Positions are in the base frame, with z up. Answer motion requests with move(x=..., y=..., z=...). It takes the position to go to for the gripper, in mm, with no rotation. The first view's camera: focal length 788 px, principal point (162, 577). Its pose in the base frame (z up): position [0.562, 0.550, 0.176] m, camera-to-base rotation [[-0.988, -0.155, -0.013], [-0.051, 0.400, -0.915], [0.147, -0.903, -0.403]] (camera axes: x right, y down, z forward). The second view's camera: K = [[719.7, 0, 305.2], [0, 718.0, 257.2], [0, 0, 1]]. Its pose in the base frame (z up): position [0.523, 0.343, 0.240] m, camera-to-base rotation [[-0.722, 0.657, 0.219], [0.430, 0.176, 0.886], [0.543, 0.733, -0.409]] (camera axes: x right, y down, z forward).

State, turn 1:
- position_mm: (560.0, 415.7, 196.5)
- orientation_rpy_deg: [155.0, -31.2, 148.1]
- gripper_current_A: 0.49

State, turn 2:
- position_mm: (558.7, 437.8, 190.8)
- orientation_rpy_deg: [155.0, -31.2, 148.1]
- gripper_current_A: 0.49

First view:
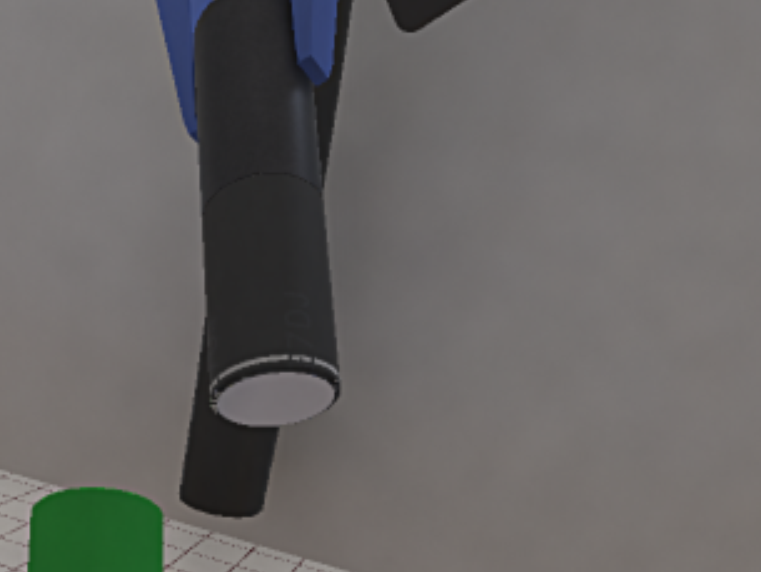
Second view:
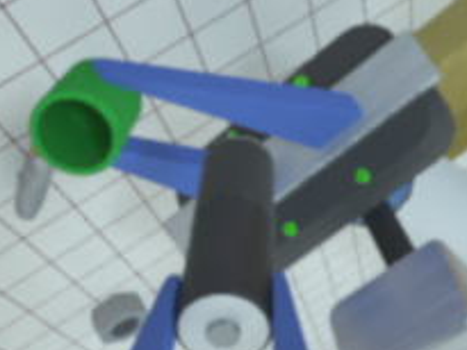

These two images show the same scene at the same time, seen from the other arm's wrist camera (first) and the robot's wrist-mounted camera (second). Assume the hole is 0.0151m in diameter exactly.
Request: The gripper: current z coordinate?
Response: 190.8 mm
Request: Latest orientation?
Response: [155.0, -31.2, 148.1]
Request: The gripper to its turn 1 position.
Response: move(x=560.0, y=415.7, z=196.5)
